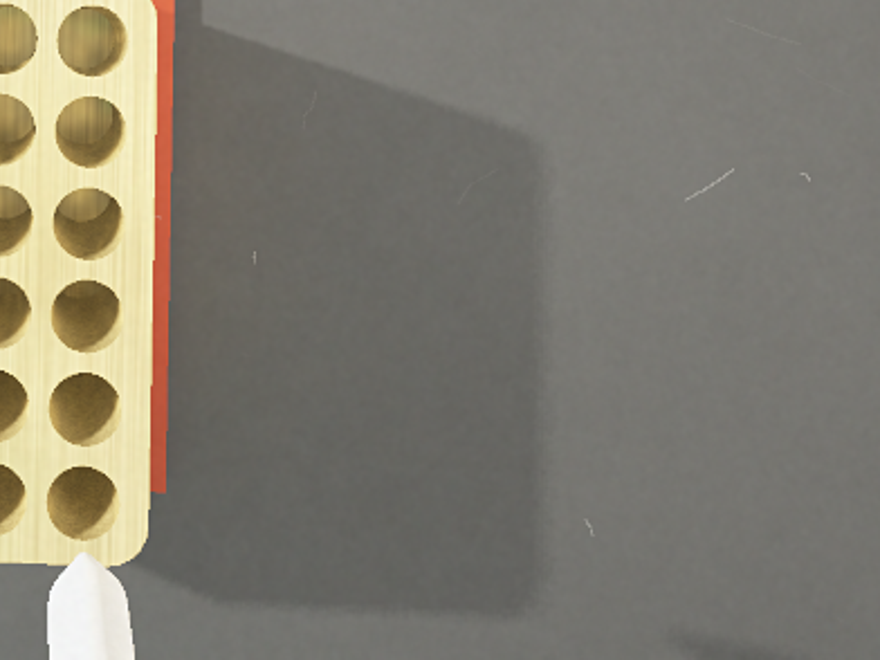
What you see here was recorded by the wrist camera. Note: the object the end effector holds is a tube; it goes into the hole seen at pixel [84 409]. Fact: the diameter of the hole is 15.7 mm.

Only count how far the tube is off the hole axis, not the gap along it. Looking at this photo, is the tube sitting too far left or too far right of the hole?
It's sitting too far left.

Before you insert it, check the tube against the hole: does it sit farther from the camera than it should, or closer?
Farther

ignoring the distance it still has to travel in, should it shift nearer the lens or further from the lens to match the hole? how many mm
nearer the lens, 18 mm
